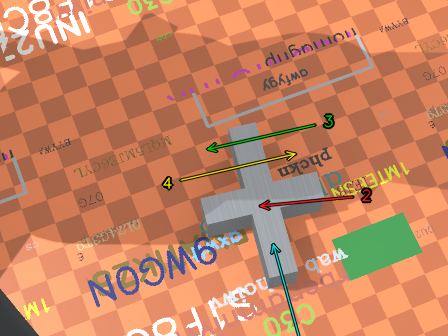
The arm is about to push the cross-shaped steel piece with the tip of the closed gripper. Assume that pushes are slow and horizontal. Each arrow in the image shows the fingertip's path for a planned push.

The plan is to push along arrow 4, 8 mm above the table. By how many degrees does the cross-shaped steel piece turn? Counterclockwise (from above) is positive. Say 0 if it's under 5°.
-48
